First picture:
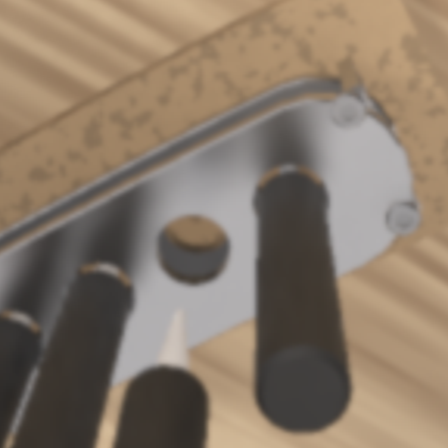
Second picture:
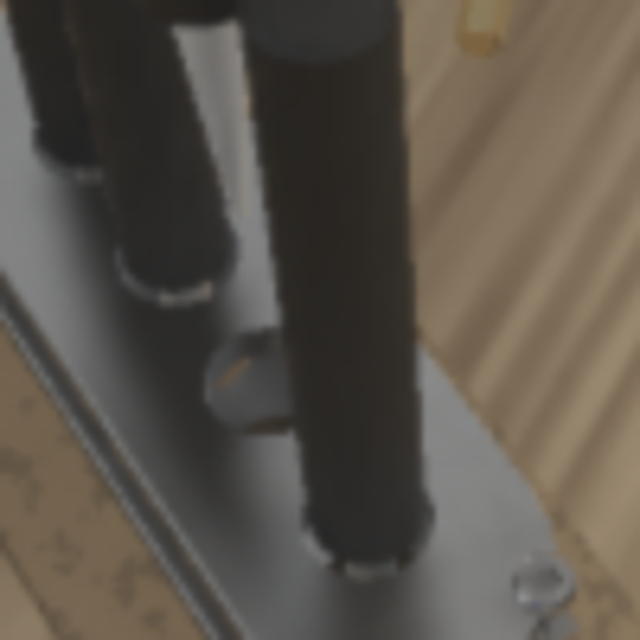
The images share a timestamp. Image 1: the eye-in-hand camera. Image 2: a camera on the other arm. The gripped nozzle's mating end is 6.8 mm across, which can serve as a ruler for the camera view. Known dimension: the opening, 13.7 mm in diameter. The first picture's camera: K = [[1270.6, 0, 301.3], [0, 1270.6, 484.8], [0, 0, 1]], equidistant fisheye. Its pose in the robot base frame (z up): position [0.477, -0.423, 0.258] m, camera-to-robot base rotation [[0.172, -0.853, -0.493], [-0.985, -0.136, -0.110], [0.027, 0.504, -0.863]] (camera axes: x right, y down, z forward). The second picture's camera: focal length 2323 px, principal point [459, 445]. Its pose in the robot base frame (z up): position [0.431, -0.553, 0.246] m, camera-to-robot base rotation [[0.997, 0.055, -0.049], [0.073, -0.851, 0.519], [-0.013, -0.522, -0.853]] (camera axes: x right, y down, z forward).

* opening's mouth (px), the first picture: [193, 250]
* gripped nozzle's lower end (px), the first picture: [180, 312]
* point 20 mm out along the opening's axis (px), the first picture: [186, 291]
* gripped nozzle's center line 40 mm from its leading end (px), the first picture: [162, 428]
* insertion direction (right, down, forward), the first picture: [-0.03, -0.50, 0.86]
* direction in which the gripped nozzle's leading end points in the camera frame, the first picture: [-0.03, -0.50, 0.86]
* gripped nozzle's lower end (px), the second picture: [238, 214]
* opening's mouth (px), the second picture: [269, 381]
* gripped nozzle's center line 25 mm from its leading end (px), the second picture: [211, 37]
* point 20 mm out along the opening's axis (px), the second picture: [252, 269]
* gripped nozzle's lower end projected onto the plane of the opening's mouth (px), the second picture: [264, 376]
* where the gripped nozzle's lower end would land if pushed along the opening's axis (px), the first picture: [189, 253]
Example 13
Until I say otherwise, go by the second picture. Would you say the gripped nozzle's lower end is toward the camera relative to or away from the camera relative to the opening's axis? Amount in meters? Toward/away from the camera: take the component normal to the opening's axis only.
away, 0.001 m
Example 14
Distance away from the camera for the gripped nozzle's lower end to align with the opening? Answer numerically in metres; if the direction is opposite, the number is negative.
-0.001
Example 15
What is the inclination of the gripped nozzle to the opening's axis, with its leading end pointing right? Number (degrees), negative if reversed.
0
